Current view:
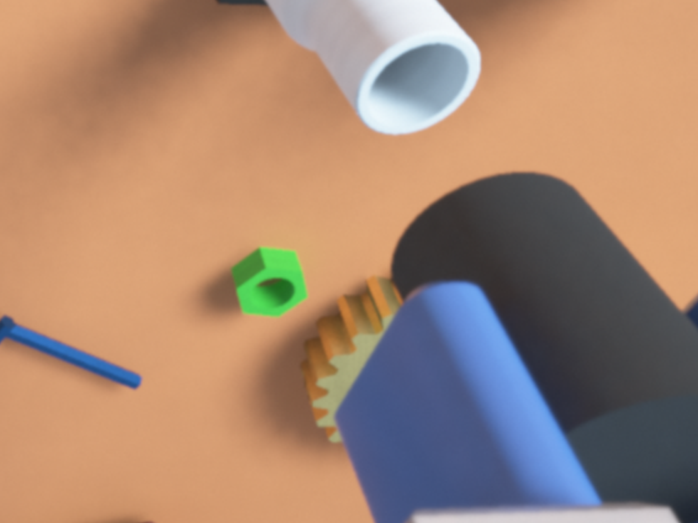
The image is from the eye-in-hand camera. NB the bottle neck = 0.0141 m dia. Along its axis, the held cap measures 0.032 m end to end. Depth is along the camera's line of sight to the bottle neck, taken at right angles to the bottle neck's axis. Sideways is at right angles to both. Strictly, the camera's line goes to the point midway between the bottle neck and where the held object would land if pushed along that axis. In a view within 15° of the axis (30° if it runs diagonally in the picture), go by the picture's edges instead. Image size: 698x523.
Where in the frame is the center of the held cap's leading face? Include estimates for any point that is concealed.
(486, 246)

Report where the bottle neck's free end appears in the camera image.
(417, 86)

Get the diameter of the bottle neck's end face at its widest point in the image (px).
135

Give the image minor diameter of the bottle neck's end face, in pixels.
87

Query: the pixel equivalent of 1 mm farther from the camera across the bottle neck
6.2

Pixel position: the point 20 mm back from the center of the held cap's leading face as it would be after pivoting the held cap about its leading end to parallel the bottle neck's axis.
(585, 387)

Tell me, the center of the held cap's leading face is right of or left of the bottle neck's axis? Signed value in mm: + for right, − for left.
-4

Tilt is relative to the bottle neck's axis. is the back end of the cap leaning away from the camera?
no

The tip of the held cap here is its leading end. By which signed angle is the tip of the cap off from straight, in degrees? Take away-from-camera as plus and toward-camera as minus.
+6°

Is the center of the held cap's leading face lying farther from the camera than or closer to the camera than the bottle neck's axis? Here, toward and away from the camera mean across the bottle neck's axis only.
farther

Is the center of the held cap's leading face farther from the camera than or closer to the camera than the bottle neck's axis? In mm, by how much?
4 mm farther
